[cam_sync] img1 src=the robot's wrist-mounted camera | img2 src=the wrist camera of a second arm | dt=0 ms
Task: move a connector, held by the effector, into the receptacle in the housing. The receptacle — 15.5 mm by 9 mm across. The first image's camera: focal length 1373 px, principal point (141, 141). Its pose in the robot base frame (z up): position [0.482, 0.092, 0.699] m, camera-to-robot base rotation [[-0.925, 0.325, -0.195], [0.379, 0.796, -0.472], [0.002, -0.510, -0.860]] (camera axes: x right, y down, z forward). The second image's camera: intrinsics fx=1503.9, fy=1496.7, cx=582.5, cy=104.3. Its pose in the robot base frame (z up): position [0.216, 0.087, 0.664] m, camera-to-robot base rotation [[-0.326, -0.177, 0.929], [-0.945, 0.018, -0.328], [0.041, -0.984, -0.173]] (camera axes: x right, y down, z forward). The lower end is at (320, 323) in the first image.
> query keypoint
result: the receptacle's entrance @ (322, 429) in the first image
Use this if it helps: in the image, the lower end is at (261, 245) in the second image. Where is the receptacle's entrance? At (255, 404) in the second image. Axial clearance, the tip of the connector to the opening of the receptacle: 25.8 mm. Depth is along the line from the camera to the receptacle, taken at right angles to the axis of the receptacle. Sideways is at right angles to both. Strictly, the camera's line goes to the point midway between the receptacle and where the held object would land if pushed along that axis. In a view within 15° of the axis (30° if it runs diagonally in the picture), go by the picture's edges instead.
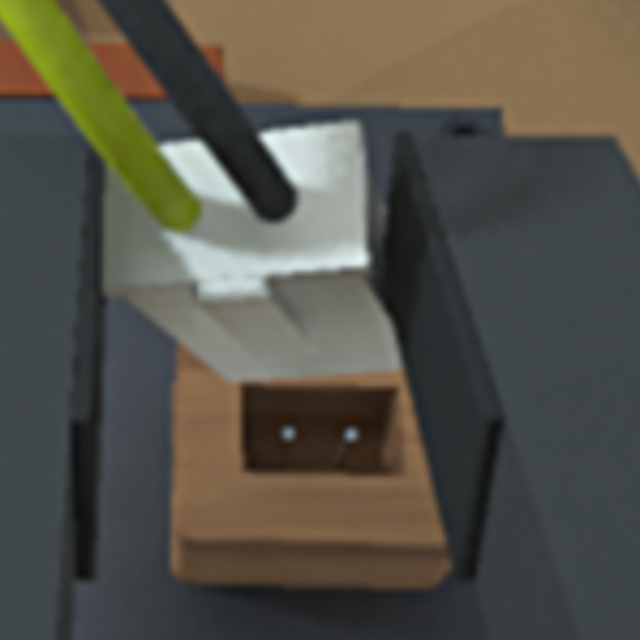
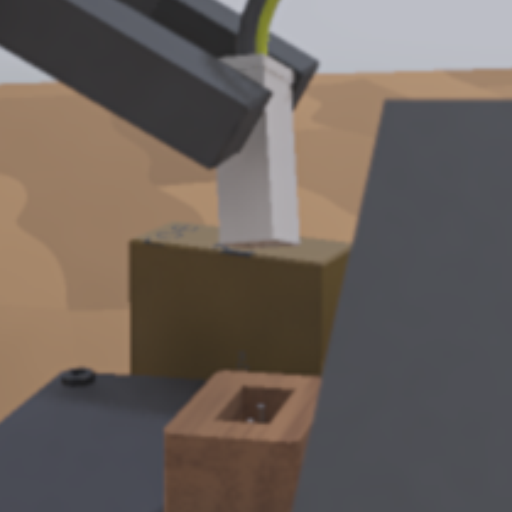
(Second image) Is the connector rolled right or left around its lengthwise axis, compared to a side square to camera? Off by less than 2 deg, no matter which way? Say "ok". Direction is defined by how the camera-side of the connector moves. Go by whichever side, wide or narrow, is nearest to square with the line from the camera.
left
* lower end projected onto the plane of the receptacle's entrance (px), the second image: (260, 397)
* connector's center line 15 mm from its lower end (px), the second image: (256, 152)
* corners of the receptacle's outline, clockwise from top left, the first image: (240, 382), (399, 386), (406, 477), (241, 473)
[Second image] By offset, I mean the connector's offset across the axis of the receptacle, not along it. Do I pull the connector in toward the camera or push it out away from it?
Pull it in toward the camera, 3.0 mm.
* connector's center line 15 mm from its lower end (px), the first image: (279, 271)
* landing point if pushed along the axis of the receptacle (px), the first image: (289, 430)
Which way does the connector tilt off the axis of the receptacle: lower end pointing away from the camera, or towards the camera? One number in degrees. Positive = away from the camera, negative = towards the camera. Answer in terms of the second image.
-20
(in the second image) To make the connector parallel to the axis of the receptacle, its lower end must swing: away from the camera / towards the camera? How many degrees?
away, 20 deg
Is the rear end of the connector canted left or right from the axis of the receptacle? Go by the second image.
left
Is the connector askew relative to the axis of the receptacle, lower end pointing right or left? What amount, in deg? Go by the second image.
right, 3 deg
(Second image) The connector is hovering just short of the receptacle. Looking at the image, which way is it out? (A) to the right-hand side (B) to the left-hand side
A
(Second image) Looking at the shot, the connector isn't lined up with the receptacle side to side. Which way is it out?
Right
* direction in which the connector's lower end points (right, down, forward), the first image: [0.31, 0.36, 0.88]
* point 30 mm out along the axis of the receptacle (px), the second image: (256, 224)
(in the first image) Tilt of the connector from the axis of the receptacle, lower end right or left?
right
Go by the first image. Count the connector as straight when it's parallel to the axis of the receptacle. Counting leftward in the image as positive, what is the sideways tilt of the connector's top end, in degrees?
14°
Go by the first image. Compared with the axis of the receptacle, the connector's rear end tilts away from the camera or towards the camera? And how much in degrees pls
towards, 14 deg
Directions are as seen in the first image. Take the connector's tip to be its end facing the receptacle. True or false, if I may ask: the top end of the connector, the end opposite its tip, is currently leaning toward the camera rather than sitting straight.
True
